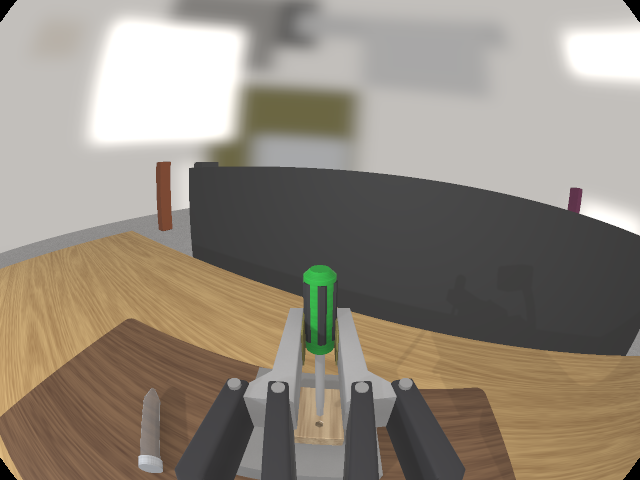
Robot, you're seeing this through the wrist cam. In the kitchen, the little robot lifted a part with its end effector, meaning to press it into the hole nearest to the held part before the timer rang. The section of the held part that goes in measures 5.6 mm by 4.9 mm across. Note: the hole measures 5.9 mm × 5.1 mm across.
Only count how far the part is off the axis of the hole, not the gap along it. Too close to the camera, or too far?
Too far.
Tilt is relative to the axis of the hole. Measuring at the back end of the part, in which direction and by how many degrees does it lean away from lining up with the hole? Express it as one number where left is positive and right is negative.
+4°
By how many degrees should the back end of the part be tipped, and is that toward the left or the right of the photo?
4°, toward the right.
